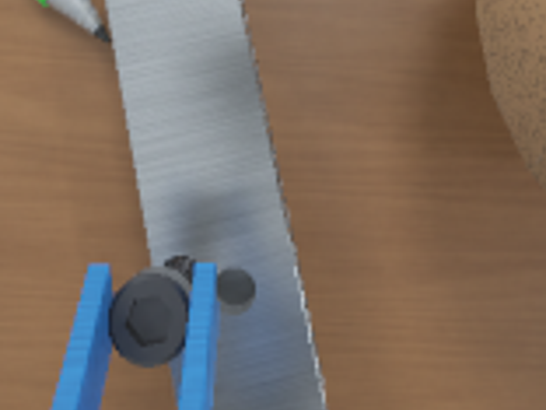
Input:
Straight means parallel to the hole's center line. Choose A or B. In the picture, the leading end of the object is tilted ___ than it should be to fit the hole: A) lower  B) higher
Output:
A
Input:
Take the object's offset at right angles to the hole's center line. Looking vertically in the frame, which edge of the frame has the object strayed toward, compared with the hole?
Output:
The top edge
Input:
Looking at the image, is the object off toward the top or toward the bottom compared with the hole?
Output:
It's off toward the top of the image.
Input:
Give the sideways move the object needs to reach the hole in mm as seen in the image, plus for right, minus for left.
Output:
+9 mm
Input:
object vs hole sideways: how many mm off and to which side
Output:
9 mm, left
